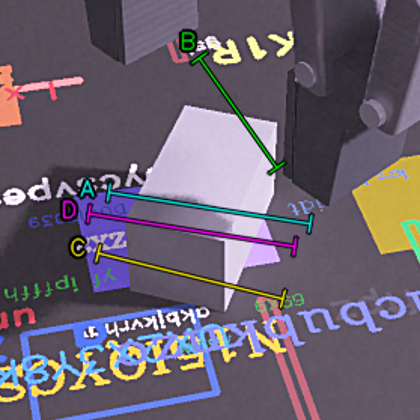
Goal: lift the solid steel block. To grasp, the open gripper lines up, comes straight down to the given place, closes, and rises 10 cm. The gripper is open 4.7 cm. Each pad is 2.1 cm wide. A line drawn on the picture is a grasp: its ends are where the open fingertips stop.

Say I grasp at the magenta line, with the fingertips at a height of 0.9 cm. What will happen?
It's held firmly, and lifts cleanly.
